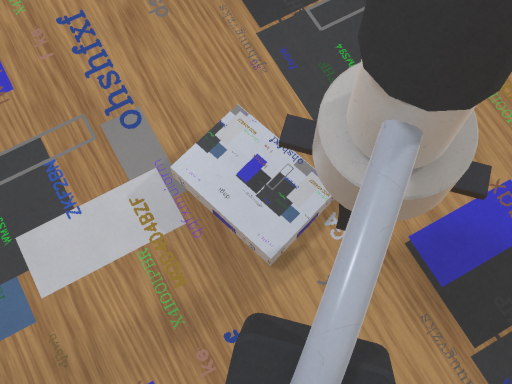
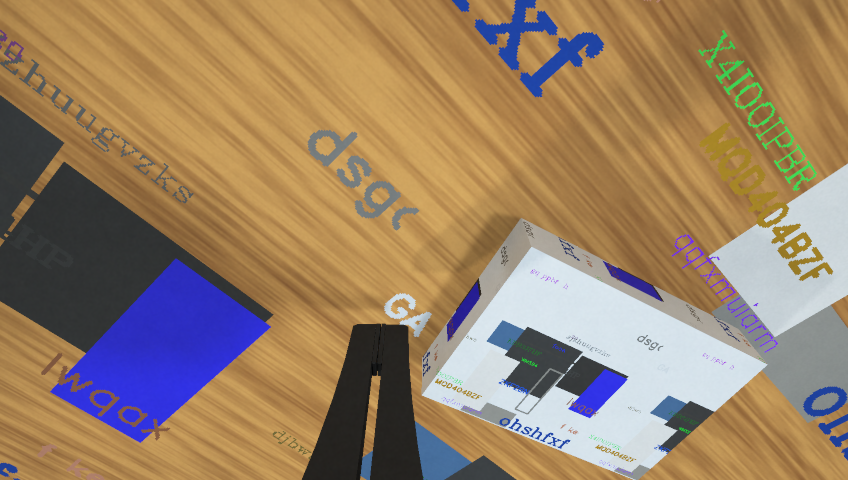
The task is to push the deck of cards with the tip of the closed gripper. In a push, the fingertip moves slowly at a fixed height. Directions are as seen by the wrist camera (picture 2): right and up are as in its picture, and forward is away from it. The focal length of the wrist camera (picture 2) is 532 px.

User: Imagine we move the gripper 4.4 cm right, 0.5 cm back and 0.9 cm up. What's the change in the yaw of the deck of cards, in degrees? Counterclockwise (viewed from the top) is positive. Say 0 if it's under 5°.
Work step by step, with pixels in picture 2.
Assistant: The push goes from [381, 329] to [532, 300].
In picture 2, it goes mostly right.
The center of mass is at [584, 361]. Projected to the push's height, it's at [587, 369].
The push's line passes above the center of mass.
Pushing right, above the center of mass, turns it clockwise.
Answer: -20
